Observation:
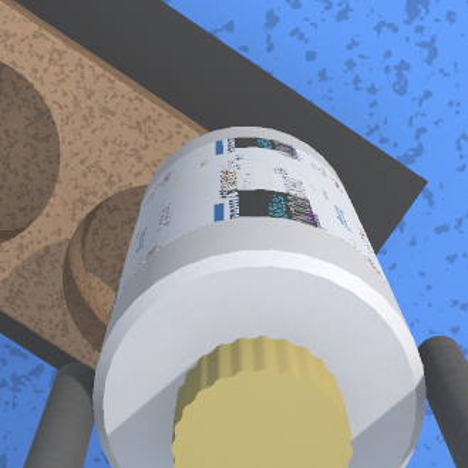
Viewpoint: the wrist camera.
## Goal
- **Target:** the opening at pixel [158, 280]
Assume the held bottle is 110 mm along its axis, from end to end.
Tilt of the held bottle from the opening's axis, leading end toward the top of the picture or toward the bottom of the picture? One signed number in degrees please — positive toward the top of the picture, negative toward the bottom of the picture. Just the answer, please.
10.6
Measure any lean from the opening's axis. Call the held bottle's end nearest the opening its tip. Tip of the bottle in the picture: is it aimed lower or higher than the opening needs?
higher
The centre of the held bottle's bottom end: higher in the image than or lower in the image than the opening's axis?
higher
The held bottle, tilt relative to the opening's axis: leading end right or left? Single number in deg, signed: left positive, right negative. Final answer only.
0.5
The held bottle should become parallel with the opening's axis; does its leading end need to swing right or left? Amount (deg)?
0.5° right
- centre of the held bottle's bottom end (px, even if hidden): (244, 230)
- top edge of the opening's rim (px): (157, 184)
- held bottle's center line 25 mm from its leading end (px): (247, 262)
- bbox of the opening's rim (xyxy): [62, 184, 254, 373]
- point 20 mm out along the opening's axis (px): (153, 293)
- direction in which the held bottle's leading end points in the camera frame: [0.03, -0.36, 0.93]
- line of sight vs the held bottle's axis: 18.1°
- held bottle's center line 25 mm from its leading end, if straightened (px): (246, 243)
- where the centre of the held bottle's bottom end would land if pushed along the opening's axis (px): (242, 212)
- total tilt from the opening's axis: 10.6°
